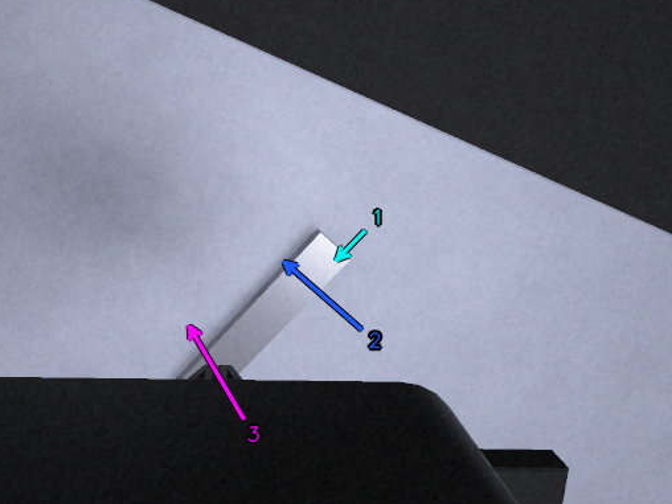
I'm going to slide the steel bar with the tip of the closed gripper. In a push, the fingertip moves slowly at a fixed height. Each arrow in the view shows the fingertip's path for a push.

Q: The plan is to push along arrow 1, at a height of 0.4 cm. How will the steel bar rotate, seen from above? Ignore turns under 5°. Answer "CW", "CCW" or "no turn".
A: no turn
